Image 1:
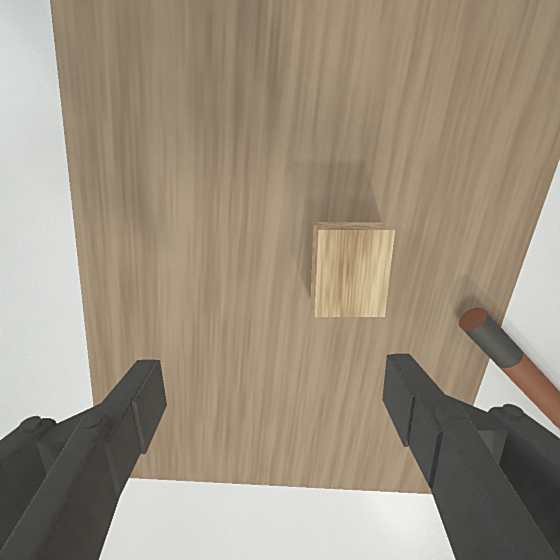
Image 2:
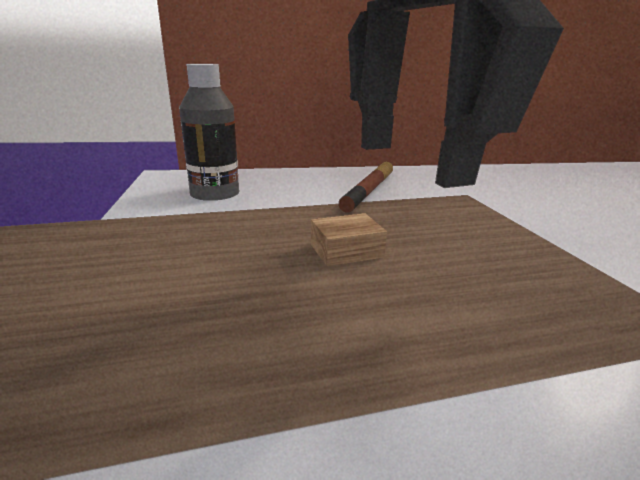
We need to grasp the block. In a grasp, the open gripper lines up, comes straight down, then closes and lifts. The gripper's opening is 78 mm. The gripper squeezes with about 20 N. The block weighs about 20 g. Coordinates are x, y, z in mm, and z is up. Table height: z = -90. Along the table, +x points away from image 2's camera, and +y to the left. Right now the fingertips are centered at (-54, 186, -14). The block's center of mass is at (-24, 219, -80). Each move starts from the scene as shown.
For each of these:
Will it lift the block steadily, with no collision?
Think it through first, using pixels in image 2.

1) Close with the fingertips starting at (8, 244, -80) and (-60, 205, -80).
Open fingertips: (314, 221) and (370, 263)
Their height above the table: 10 mm
Way in: clear.
The fingers overlap it by 11 mm from their tips.
Width at the pads: 38 mm
Once gripped, the pads press on it about 5° from head-on.
Weight: about 20 g
Center of mass: (347, 238), 6 mm horizontally from the middle of where it's gripped
The pads can hold that.
Answer: Yes.

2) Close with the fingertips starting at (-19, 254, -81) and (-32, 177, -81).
Open fingertips: (300, 235) and (405, 245)
Their height above the table: 9 mm
Way in: clear.
The fingers overlap it by 12 mm from their tips.
Width at the pads: 56 mm
Once gripped, the pads press on it head-on.
Weight: about 20 g
Center of mass: (347, 238), 1 mm horizontally from the middle of where it's gripped
The pads can hold that.
Answer: Yes.
